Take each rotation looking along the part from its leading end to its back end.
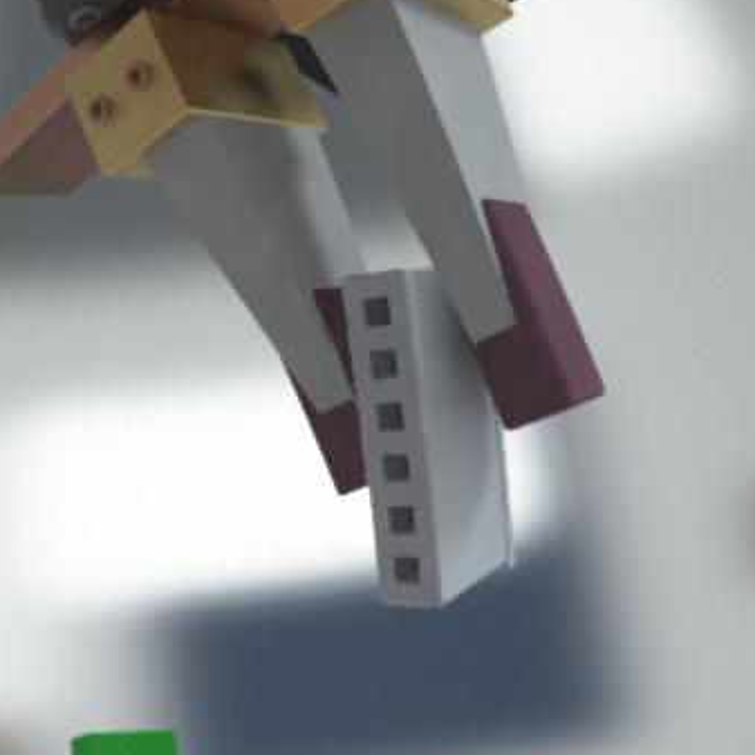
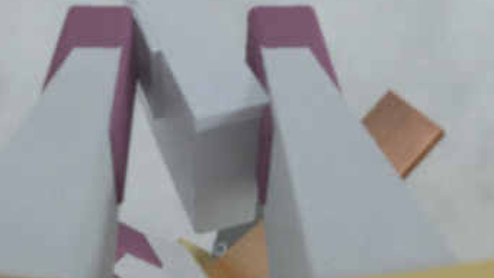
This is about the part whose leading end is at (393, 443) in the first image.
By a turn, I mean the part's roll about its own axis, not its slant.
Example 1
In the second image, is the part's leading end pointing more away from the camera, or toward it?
away

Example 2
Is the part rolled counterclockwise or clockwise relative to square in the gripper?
clockwise
